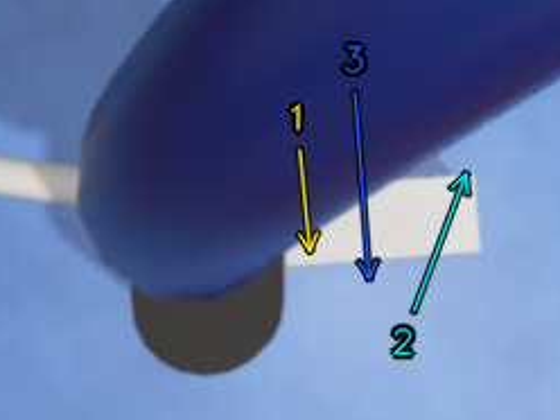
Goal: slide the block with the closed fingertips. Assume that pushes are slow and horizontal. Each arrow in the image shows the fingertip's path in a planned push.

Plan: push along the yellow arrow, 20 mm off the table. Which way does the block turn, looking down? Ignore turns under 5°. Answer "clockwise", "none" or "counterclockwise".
counterclockwise
